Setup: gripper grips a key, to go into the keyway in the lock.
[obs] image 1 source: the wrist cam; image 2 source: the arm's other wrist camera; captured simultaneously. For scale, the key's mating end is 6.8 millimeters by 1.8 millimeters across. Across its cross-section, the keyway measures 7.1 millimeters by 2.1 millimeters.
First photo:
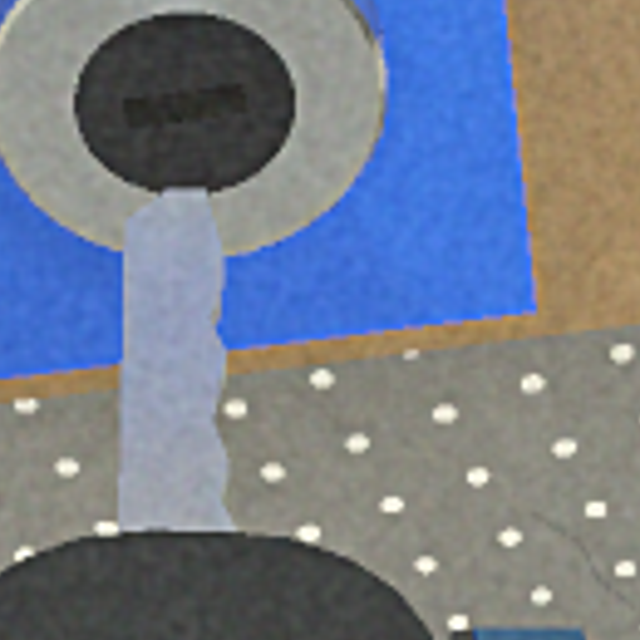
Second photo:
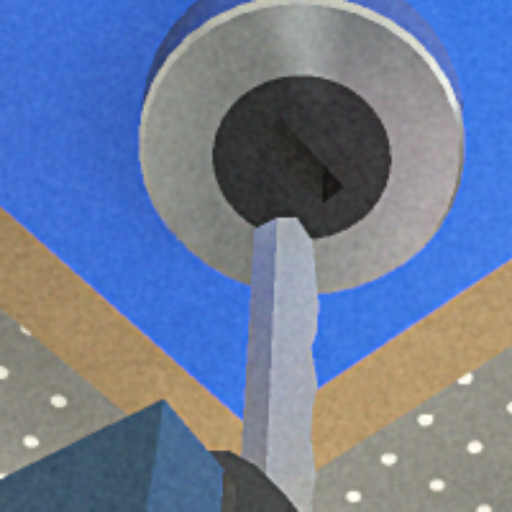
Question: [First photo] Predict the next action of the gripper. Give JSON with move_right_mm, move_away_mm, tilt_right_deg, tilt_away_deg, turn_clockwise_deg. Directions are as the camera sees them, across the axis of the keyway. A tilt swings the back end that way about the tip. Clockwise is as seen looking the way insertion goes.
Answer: {"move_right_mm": 0.0, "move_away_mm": -0.6, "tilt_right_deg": 0, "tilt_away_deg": 0, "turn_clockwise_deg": -10}
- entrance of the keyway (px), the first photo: (185, 105)
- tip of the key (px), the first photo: (186, 201)
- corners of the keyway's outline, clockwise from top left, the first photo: (121, 99), (243, 83), (248, 112), (127, 128)
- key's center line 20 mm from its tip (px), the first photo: (187, 439)
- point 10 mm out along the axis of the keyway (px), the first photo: (185, 211)
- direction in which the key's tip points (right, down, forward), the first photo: [0.00, -0.68, 0.73]
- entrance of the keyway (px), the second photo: (301, 161)
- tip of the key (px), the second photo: (293, 235)
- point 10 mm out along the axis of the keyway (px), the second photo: (299, 245)
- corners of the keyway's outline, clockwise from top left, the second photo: (258, 134), (280, 116), (344, 186), (322, 203)
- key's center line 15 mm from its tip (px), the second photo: (288, 377)
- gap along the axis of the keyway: 0.84 cm
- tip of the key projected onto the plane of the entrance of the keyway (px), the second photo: (295, 165)
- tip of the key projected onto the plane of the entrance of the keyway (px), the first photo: (186, 114)
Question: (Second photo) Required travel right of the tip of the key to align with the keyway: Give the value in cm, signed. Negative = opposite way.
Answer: 0.04
